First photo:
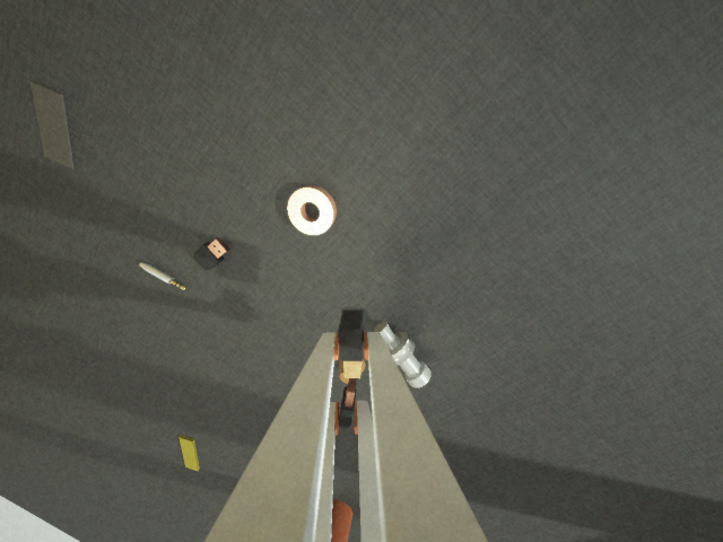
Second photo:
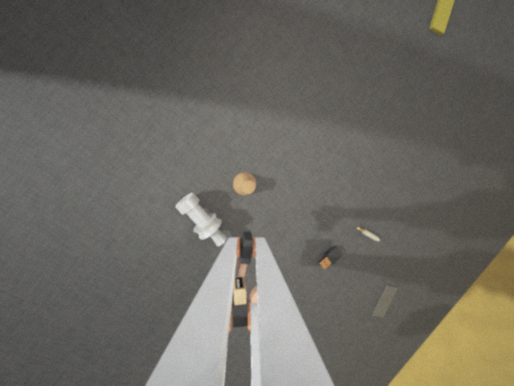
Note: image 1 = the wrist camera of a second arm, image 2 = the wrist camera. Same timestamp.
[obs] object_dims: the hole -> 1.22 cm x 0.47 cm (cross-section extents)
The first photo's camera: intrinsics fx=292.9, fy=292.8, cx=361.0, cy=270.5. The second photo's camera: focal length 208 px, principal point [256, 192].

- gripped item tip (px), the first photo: [352, 384]
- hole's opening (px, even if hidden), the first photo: [353, 368]
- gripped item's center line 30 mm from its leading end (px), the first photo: [344, 418]
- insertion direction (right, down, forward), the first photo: [-0.03, -0.91, -0.42]
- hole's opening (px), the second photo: [239, 282]
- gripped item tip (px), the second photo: [240, 271]
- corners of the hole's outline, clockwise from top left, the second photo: [235, 277], [241, 277], [242, 287], [236, 288]
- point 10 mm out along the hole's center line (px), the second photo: [239, 271]
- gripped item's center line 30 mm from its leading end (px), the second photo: [248, 235]
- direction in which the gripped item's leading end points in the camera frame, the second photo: [-0.20, 0.95, 0.22]
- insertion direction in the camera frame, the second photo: [-0.01, 0.97, 0.26]
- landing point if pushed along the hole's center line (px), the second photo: [240, 283]
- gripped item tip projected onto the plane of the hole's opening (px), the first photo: [351, 370]

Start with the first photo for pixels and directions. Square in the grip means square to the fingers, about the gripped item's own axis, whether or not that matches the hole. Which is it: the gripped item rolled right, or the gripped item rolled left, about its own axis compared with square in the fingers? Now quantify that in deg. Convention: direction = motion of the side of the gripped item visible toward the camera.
left, 6.9 deg

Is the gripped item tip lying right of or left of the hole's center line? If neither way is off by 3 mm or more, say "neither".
neither

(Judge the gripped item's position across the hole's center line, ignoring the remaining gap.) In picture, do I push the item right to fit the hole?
Yes
